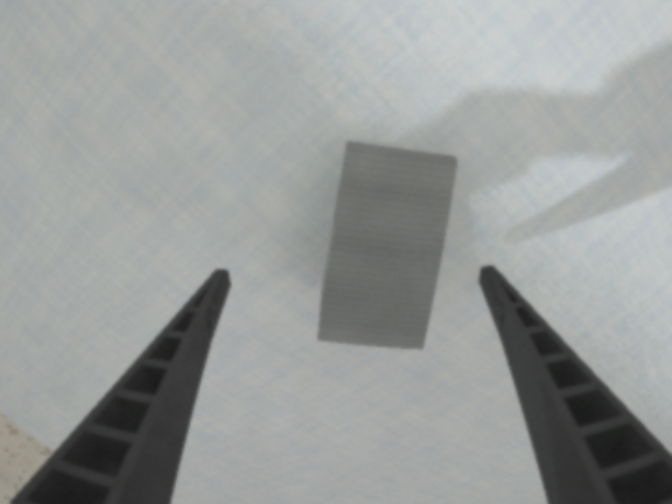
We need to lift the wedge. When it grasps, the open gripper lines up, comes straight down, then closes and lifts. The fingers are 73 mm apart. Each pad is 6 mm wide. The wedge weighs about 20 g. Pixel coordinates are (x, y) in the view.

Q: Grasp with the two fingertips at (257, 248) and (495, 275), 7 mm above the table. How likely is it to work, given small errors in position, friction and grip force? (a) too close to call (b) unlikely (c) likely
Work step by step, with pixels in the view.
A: Way in: clear.
The fingers overlap it by 10 mm from their tips.
Width at the pads: 30 mm
Once gripped, the pads press on it head-on.
Weight: about 20 g
Center of mass: (381, 264), 1 mm horizontally from the middle of where it's gripped
The pads can hold that.
Answer: c
